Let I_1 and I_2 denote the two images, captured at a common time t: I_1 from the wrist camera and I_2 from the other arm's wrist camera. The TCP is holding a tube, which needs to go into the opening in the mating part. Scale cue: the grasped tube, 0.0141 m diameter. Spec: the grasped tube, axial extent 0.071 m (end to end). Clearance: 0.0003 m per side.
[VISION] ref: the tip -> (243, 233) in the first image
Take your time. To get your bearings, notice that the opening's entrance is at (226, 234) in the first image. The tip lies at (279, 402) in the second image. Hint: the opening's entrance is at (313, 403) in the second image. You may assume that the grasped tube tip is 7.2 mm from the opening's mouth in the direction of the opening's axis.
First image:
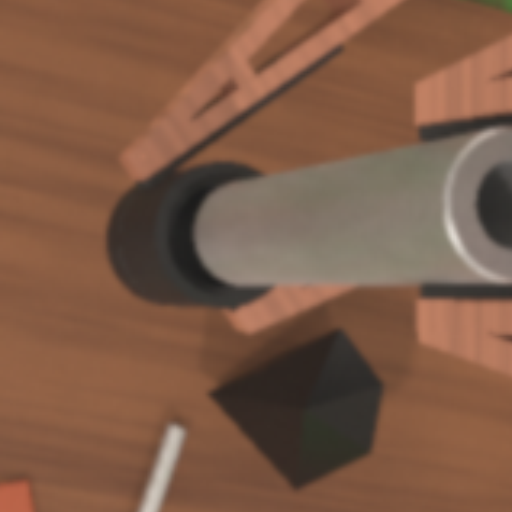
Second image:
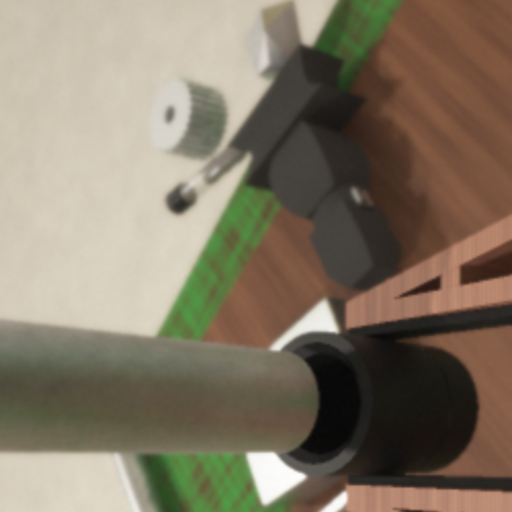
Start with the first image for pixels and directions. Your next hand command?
It's lined up and straight, so guide it straight in.
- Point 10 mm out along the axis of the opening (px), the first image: (250, 232)
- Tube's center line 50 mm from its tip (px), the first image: (409, 216)
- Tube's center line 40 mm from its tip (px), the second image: (26, 388)
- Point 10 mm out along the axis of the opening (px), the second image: (265, 400)
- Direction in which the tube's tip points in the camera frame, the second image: [0.72, 0.00, 0.69]
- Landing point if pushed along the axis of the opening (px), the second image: (313, 404)
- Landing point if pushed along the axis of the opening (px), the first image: (226, 235)
